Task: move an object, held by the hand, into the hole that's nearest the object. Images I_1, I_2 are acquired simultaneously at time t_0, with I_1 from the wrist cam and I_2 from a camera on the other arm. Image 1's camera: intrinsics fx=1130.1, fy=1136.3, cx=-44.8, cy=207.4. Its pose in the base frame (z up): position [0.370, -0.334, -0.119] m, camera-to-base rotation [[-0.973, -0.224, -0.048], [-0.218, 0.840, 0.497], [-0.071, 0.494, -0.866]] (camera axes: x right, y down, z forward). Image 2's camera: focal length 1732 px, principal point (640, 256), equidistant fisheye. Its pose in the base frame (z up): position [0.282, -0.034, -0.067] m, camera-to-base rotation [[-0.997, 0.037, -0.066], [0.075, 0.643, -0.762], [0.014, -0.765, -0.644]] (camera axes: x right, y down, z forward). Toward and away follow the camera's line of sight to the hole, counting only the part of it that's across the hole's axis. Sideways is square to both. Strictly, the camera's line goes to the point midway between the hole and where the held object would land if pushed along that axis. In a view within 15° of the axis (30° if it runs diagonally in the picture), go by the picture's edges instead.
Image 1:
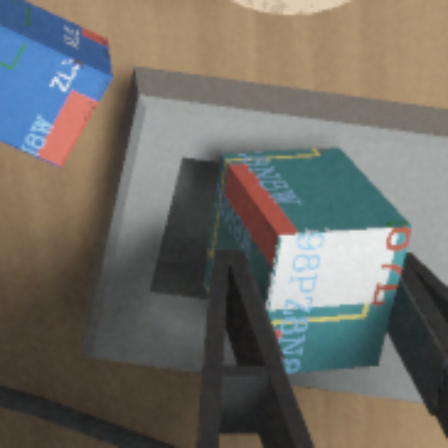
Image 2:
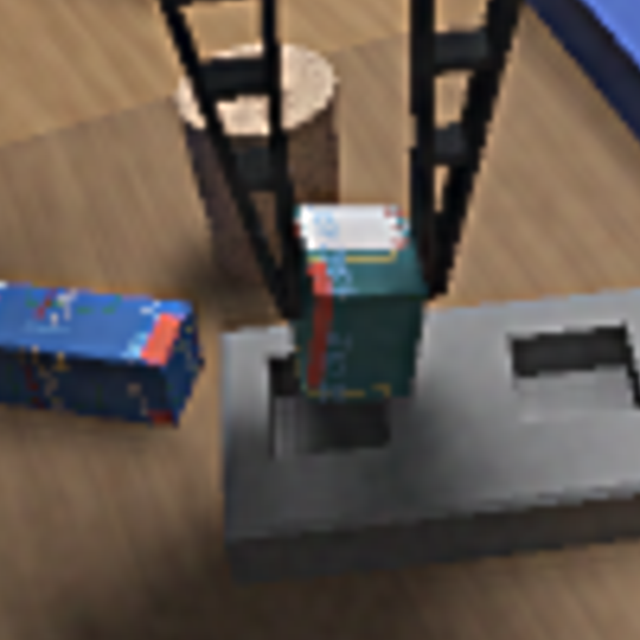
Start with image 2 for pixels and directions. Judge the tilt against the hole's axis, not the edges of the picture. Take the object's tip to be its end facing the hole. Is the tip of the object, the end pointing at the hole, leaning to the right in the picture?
No
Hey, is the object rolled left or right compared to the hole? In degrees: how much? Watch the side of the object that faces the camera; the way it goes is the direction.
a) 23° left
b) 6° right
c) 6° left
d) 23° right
b
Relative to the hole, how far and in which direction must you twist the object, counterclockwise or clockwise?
Twist it 6° clockwise.
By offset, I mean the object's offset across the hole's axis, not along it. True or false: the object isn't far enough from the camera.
False
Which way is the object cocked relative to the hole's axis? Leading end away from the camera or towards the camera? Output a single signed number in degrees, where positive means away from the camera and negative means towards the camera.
0
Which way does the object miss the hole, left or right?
right
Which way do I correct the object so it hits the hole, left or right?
left
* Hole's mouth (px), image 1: (228, 235)
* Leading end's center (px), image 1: (268, 217)
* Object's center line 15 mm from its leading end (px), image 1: (306, 270)
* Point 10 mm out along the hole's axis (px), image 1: (237, 269)
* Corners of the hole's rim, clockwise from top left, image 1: (182, 157), (312, 175), (271, 308), (149, 291)
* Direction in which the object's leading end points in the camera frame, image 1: [-0.13, -0.50, 0.85]
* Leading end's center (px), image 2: (346, 354)
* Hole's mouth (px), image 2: (326, 399)
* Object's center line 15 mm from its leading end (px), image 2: (355, 289)
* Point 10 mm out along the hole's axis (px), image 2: (320, 357)
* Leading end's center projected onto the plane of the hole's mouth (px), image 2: (348, 371)
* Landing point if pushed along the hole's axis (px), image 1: (264, 204)
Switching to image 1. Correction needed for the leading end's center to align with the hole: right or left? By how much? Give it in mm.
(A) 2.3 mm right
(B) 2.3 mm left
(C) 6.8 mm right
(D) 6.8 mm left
D
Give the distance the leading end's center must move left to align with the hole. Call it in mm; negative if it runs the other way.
6.8
